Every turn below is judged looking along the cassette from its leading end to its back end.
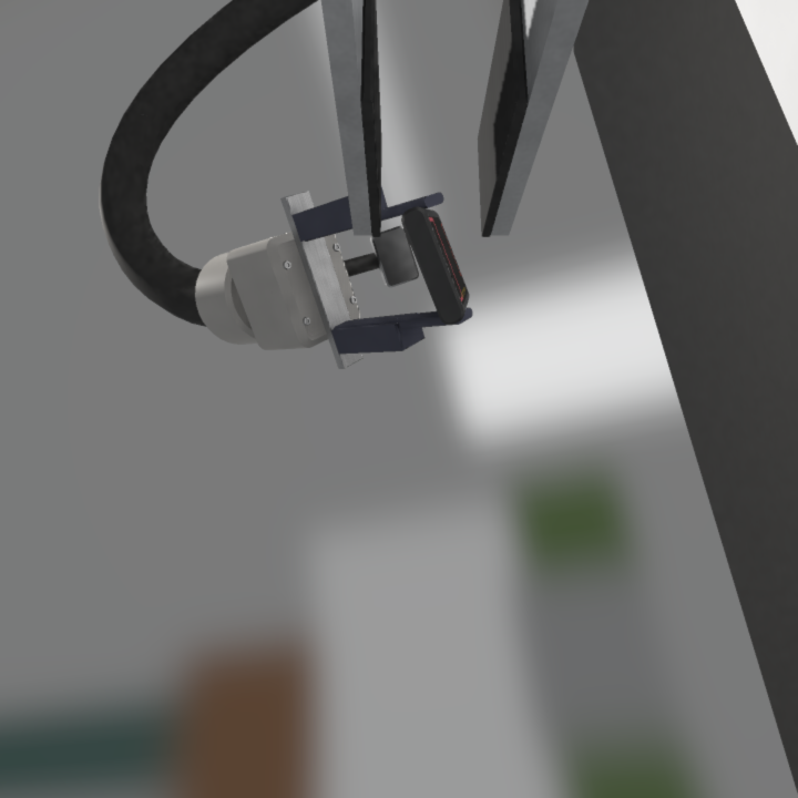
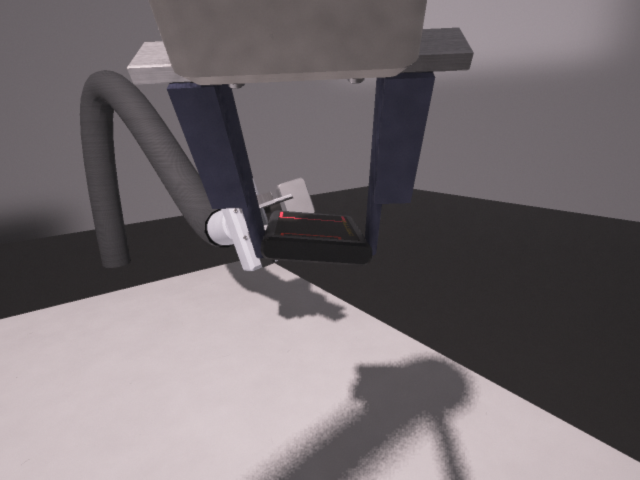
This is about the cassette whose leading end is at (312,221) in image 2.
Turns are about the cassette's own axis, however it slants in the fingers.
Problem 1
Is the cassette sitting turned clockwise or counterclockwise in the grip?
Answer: Counterclockwise
